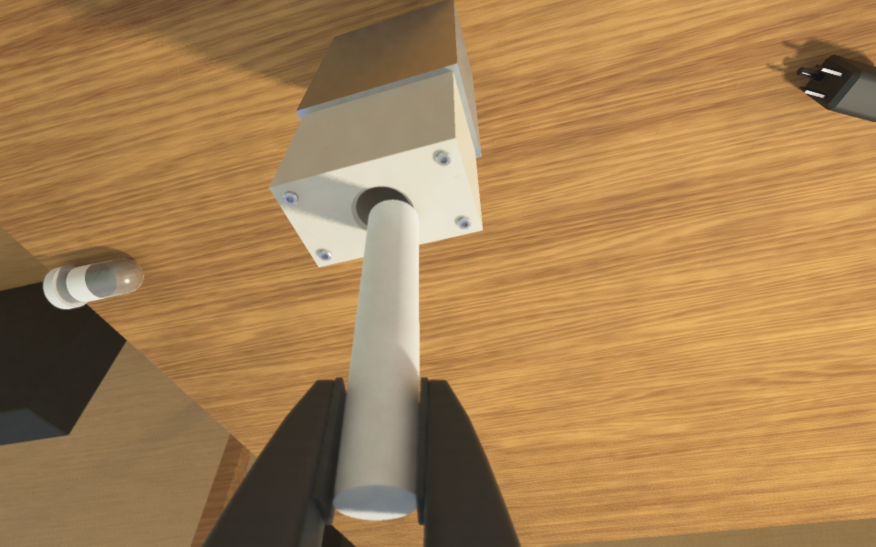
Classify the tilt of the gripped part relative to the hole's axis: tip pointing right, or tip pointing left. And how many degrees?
left, 2°
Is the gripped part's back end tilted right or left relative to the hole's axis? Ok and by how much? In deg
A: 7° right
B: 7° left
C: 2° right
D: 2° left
C
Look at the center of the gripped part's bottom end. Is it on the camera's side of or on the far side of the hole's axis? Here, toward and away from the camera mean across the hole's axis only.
far side
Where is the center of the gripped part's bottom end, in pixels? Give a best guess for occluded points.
(393, 218)
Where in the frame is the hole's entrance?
(383, 211)
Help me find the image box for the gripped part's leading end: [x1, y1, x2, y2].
[371, 200, 416, 236]
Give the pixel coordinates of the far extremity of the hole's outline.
(380, 233)
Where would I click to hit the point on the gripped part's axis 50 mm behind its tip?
(387, 326)
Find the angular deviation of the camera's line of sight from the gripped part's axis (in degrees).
37°
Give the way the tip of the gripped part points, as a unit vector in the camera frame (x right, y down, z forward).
[-0.04, -0.68, 0.73]
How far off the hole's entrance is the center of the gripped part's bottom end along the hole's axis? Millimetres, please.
0.5 mm
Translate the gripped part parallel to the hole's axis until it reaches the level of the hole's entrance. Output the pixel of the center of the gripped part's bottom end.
(393, 218)
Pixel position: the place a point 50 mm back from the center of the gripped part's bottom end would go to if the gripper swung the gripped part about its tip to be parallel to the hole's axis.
(380, 326)
